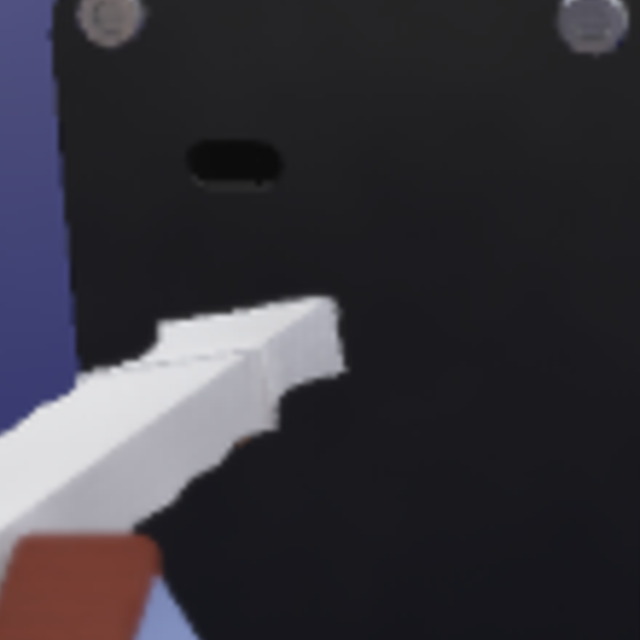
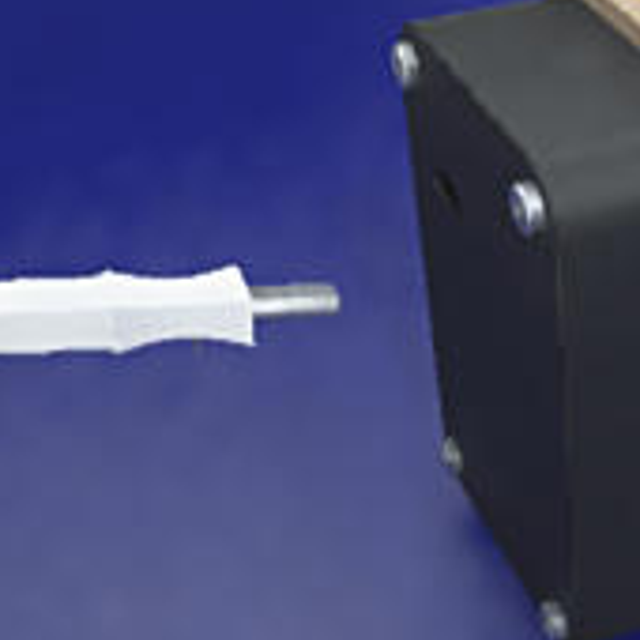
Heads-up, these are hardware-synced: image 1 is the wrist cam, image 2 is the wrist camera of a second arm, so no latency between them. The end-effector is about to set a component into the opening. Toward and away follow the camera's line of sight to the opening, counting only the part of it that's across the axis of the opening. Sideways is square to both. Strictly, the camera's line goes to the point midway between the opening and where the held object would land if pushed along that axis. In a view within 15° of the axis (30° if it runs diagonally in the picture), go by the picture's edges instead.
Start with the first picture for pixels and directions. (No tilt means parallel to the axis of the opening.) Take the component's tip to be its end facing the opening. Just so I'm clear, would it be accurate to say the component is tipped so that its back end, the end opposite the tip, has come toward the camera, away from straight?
Yes
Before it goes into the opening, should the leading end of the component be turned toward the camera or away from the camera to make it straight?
toward
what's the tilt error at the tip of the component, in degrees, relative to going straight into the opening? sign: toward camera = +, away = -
-4°
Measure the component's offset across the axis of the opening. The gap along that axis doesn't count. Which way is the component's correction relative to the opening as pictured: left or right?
Left
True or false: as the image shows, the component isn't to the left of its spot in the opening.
True
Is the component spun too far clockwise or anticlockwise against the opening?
anticlockwise
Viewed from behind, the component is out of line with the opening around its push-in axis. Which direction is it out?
Counterclockwise
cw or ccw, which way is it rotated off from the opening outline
ccw
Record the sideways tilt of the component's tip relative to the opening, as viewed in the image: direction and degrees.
Right, 10°
